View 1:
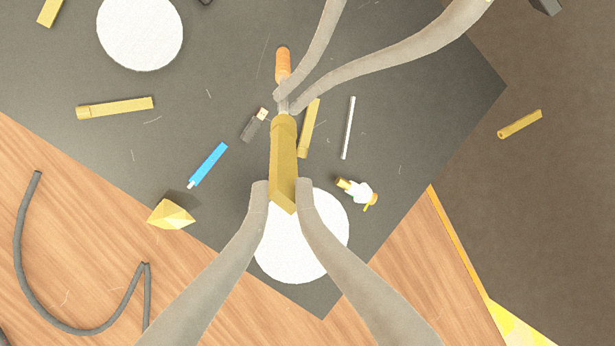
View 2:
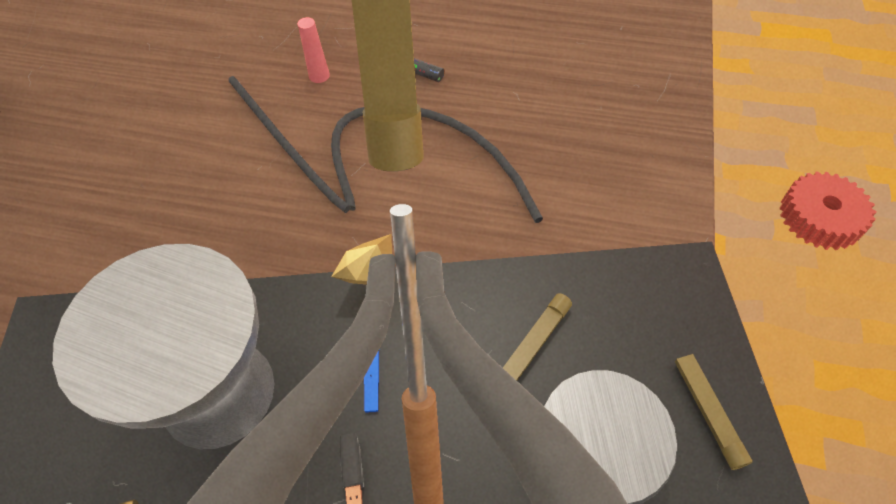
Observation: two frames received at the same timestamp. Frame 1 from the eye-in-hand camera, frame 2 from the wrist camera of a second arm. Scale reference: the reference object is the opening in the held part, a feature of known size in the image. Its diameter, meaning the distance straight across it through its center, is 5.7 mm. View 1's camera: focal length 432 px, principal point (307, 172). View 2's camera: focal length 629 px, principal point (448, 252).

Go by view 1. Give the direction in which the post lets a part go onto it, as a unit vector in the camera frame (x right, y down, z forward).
[-0.05, -0.48, 0.87]
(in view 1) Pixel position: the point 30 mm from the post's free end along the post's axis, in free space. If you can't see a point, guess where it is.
(283, 139)
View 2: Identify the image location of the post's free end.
(401, 210)
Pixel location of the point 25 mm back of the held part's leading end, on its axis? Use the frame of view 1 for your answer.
(283, 147)
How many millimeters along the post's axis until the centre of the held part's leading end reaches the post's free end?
13.5 mm
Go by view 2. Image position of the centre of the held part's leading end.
(396, 159)
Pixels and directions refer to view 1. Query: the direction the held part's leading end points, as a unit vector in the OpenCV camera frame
[-0.05, -0.48, 0.87]
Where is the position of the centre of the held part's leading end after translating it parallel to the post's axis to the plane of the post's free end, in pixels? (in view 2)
(401, 210)
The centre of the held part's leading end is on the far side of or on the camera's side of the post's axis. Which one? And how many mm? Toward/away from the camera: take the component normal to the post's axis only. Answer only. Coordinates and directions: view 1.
0.0 mm
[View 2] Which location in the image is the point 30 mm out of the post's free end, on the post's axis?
(389, 88)
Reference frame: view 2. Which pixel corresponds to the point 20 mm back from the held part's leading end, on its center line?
(388, 72)
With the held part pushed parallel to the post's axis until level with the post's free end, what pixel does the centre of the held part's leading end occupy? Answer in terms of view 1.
(283, 115)
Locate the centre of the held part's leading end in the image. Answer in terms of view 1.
(283, 125)
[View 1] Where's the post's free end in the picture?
(283, 115)
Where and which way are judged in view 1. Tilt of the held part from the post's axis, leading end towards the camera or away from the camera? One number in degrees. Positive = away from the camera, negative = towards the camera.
0
